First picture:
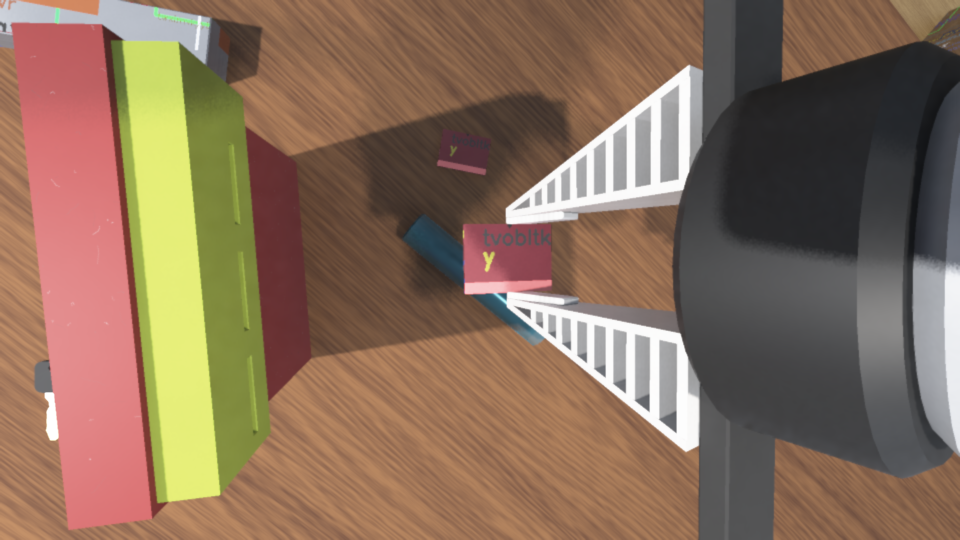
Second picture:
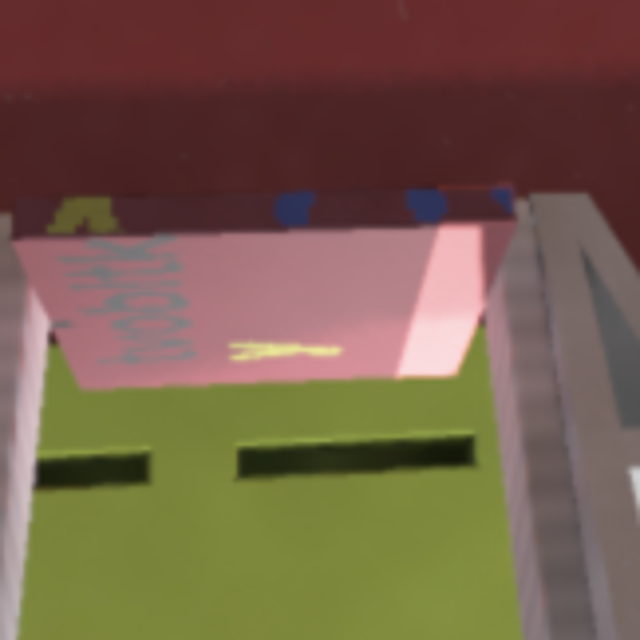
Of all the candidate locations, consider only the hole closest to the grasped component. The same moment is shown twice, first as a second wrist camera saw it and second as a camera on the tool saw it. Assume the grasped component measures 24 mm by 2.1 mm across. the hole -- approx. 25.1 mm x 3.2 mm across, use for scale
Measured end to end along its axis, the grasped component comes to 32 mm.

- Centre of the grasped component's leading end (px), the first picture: x=464, y=259
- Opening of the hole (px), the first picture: x=243, y=291
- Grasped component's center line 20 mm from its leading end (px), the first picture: x=519, y=257
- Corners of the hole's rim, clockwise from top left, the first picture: x=238, y=252, x=242, y=252, x=248, y=328, x=244, y=330
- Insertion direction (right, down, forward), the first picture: [-0.99, 0.06, -0.14]
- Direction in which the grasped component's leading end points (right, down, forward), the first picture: [-0.97, 0.03, -0.23]
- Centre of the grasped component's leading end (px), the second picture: x=270, y=366
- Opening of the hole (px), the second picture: x=356, y=455
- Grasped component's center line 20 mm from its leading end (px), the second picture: x=269, y=280
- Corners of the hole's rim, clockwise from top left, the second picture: x=237, y=446, x=473, y=433, x=475, y=464, x=237, y=477
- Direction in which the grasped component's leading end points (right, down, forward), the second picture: [-0.11, 0.44, 0.89]
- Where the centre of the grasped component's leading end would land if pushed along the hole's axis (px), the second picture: x=298, y=461
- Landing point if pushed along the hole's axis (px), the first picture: x=241, y=272
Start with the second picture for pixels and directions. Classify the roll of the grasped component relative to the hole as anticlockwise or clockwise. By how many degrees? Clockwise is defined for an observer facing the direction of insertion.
0°
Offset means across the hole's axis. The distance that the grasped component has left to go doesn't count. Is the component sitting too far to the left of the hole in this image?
Yes
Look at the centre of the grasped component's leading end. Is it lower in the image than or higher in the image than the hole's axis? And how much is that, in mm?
0.7 mm lower
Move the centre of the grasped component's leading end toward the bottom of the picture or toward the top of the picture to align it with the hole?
Up
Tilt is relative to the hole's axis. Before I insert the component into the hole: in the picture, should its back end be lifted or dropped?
Dropped
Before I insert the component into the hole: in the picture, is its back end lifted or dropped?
Lifted
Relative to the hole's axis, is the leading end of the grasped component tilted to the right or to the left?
Left
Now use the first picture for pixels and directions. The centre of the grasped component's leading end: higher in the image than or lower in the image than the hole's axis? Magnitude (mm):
6.1 mm higher
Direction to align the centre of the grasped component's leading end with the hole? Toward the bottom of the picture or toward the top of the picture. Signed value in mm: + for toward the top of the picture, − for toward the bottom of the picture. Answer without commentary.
-6.1
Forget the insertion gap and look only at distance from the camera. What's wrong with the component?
Too close to the camera.
